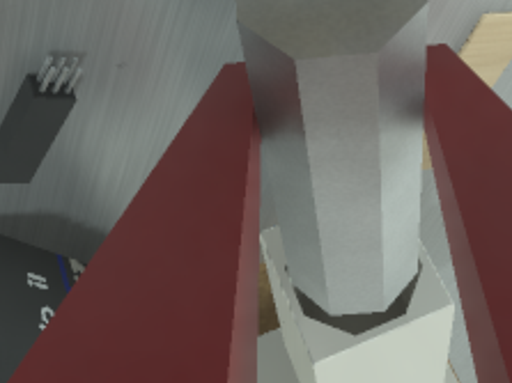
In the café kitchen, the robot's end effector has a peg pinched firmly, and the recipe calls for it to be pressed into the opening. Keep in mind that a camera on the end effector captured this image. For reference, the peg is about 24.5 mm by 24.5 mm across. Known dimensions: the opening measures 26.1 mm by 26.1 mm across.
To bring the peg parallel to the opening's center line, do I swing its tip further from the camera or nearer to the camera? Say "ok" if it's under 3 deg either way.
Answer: ok

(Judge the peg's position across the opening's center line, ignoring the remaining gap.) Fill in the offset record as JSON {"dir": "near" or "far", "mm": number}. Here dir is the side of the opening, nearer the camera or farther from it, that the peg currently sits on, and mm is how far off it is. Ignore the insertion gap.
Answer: {"dir": "near", "mm": 0.9}

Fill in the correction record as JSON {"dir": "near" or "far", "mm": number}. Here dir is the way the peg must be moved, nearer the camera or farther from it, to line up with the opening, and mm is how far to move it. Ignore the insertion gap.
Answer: {"dir": "far", "mm": 0.9}
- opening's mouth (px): (353,266)
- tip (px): (351,252)
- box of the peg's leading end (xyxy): [288, 195, 416, 314]
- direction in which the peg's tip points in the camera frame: [0.09, 0.63, 0.77]
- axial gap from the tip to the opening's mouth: 8.9 mm
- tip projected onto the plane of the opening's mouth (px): (353,271)
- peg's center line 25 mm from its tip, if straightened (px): (347,192)
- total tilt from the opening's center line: 0.7 deg
